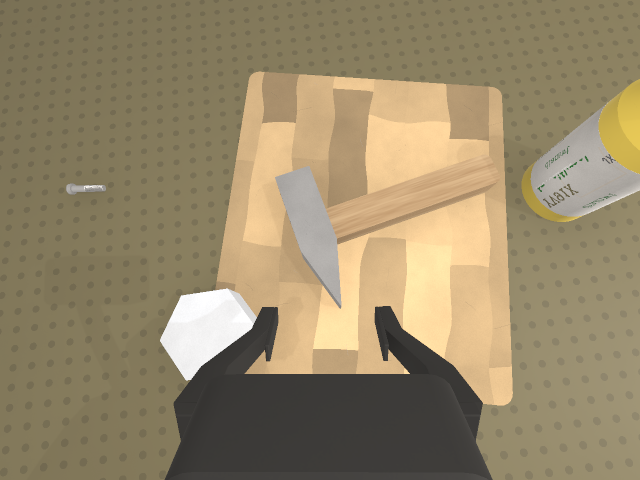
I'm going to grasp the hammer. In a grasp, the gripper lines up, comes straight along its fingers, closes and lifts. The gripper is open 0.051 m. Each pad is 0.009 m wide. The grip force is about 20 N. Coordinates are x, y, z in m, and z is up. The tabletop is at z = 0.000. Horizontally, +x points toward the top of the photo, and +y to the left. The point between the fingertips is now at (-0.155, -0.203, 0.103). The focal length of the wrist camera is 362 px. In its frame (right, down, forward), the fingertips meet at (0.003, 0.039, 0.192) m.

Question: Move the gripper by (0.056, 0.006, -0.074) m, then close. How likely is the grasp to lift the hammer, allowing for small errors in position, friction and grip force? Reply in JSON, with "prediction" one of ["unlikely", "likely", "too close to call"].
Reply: {"prediction": "too close to call"}

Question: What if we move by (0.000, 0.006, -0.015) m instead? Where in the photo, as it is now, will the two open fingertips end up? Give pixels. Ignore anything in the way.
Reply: (270, 315) and (360, 314)

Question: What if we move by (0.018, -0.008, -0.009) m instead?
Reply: (294, 281) and (384, 281)

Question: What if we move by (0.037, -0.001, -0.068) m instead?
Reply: (292, 266) and (361, 266)

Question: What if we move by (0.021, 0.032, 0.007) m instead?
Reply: (217, 273) and (313, 273)

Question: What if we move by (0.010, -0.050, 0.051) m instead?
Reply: (386, 281) and (515, 280)

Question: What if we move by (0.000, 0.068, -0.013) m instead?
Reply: (161, 315) and (251, 314)

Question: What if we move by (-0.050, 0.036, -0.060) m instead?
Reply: (232, 396) and (310, 396)
